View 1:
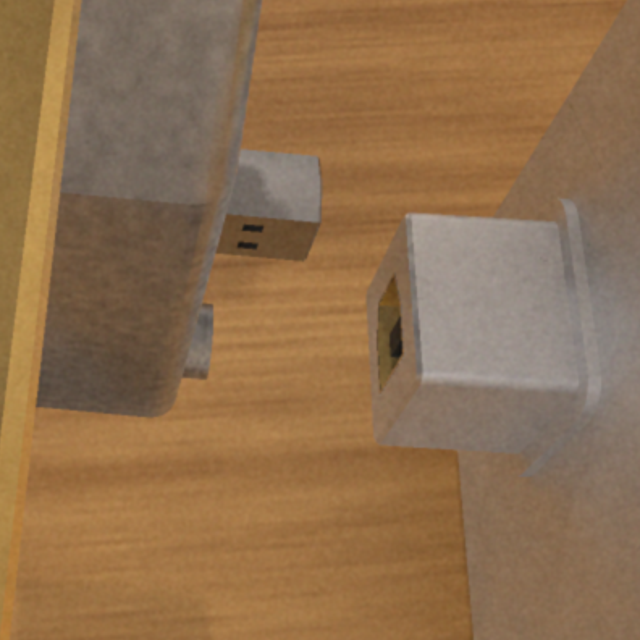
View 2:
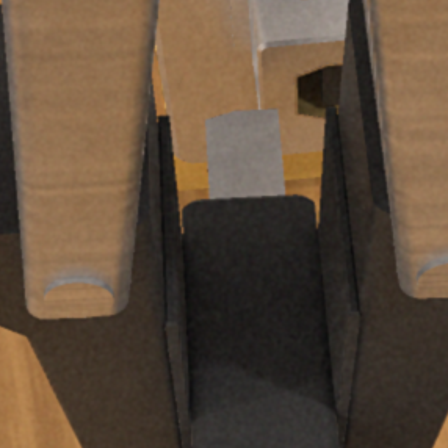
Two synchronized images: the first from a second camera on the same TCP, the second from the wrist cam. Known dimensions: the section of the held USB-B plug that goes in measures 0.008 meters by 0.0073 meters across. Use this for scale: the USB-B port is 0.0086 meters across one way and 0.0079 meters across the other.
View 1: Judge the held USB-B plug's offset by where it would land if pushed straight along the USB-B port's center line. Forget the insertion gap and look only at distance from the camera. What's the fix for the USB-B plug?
Move it toward the camera.

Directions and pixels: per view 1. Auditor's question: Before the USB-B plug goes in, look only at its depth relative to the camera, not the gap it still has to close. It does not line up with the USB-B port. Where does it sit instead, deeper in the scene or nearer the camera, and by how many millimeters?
Deeper in the scene, 1.9 mm

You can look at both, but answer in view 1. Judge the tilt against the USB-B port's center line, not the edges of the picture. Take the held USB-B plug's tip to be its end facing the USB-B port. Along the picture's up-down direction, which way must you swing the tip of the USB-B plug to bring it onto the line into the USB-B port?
Upward

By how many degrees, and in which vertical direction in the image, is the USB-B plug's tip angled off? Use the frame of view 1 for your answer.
2° down

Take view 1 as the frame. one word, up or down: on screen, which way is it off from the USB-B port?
up

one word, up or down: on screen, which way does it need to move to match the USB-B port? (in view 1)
down

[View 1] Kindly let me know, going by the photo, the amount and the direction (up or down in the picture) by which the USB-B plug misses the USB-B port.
Up, 10.7 mm
